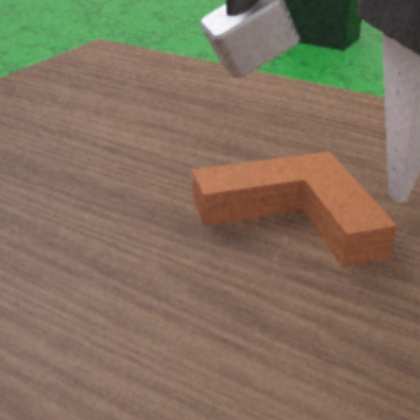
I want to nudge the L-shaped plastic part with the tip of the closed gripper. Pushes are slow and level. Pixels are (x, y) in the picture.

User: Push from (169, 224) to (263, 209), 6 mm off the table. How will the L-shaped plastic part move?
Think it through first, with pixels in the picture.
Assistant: In the picture, it goes mostly right.
The center of mass is at (297, 198). Projected to the push's height, it's at (297, 204).
The push's line passes through the center of mass.
Pushing right, through the center of mass, slides it with almost no turn.
Answer: It slides along with almost no turn.
